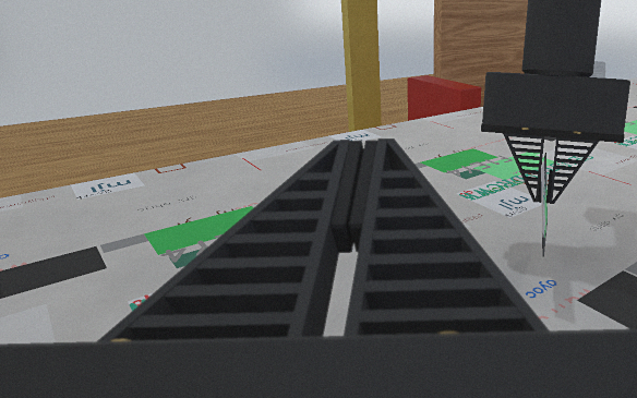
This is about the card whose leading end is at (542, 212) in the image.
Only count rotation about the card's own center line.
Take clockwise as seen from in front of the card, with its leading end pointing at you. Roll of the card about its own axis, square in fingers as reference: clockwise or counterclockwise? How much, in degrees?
6° counterclockwise
